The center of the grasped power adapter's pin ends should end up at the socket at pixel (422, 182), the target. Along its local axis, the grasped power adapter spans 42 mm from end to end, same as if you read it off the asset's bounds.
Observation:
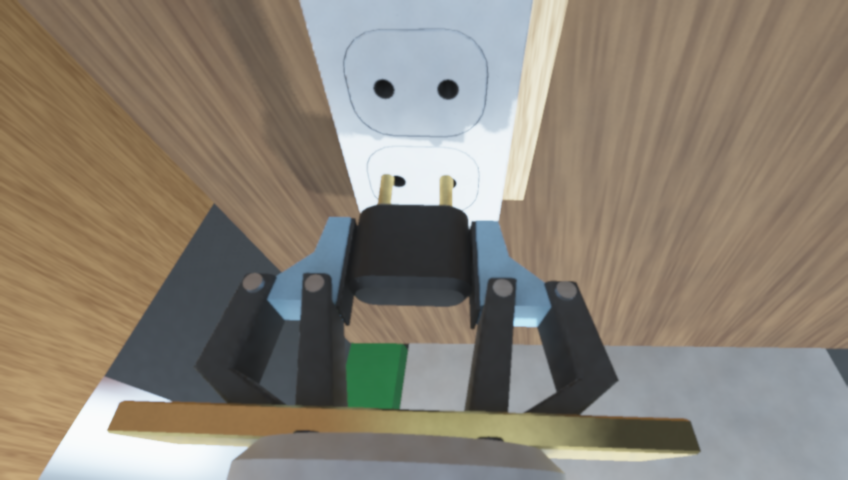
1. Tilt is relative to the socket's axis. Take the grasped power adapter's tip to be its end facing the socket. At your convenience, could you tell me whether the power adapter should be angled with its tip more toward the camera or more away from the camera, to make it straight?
Away

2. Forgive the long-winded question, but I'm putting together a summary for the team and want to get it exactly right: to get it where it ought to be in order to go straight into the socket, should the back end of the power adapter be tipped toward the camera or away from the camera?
Toward

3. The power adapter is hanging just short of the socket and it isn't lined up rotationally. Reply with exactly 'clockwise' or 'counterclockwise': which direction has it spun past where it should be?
clockwise

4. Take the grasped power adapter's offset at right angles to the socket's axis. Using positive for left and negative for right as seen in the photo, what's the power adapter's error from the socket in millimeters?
+2 mm

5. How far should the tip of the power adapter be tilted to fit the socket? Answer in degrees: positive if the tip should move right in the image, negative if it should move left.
+5°

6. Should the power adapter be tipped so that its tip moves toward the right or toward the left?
Its tip should move toward the right.

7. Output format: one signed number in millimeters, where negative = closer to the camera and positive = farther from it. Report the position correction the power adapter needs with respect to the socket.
13
